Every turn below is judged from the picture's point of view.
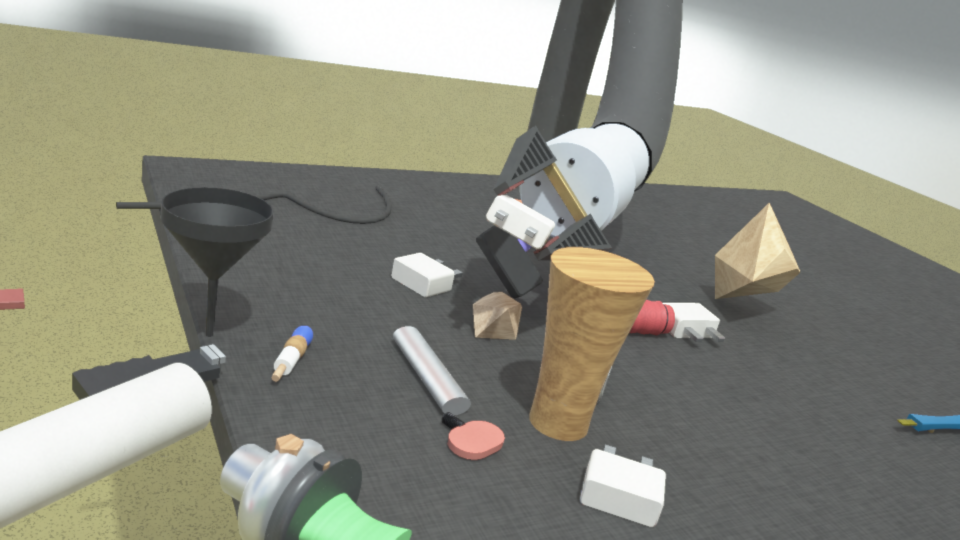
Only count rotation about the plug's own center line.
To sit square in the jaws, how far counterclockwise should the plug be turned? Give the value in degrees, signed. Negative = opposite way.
-28
